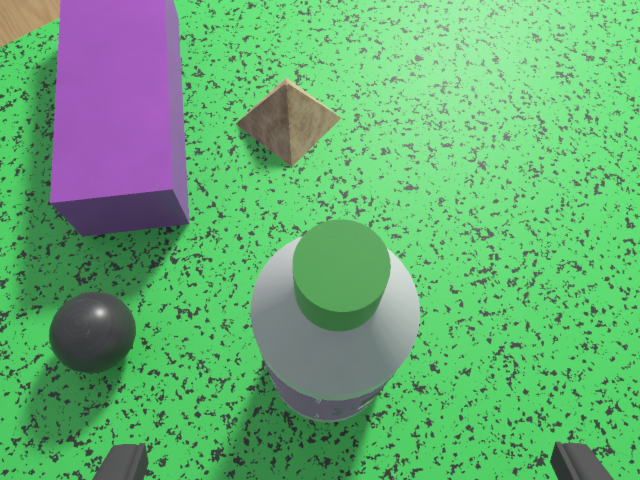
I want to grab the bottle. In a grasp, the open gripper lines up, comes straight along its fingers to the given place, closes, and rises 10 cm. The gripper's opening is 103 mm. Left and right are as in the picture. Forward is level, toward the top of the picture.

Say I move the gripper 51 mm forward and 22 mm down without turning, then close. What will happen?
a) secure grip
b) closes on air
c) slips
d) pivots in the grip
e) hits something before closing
a
